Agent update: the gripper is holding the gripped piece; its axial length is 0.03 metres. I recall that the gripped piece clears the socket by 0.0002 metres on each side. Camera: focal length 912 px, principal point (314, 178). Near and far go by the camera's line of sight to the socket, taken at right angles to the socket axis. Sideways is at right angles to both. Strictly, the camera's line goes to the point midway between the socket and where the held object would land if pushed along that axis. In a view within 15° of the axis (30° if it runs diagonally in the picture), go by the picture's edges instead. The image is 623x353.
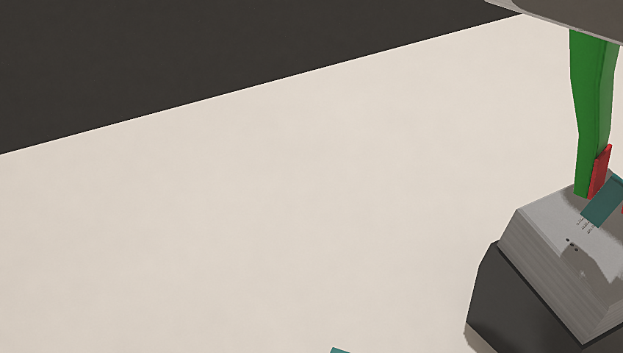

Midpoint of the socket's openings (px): (572, 244)
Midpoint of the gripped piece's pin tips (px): (582, 228)
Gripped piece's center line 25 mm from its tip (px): (615, 190)
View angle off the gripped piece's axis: 47°
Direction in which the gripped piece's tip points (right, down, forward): [-0.26, 0.60, 0.76]
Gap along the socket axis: 8 mm
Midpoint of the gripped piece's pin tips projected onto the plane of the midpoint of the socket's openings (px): (574, 240)
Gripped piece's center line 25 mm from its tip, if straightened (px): (609, 186)
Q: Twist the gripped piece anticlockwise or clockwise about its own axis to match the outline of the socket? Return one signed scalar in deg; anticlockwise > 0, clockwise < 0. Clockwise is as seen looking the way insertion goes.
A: -18
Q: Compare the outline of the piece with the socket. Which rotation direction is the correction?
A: Clockwise
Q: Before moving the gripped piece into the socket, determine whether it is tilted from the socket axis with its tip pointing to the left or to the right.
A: Left
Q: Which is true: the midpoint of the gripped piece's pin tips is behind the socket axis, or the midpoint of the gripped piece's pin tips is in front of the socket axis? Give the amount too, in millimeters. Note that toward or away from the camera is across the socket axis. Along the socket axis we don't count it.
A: Behind, 3 mm
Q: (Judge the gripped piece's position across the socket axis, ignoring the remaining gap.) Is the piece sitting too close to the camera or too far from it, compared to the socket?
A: Too far
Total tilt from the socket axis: 5°
